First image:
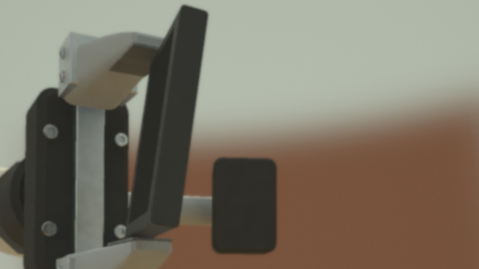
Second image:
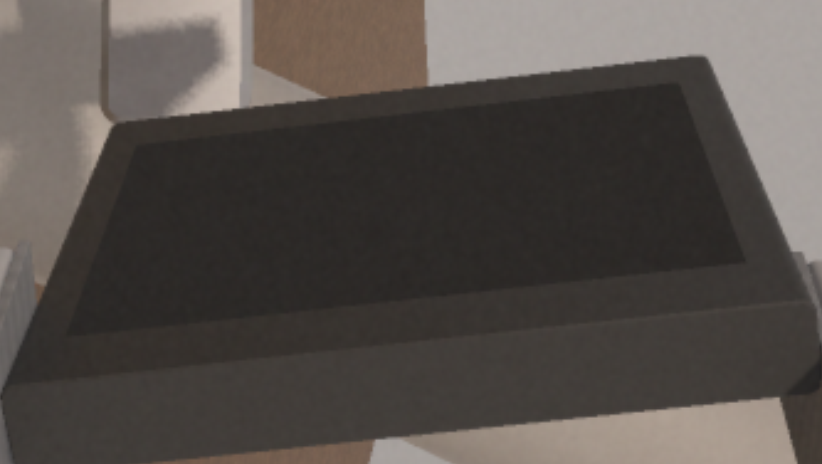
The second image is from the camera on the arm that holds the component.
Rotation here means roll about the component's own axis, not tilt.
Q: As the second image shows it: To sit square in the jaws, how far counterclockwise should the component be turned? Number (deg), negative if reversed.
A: -8
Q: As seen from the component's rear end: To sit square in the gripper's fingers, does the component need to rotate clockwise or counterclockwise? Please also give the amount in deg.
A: 8° clockwise
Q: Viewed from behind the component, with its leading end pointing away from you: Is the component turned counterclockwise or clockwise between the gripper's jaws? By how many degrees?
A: 8° counterclockwise
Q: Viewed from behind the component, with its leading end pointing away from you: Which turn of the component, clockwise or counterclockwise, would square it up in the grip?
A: Clockwise
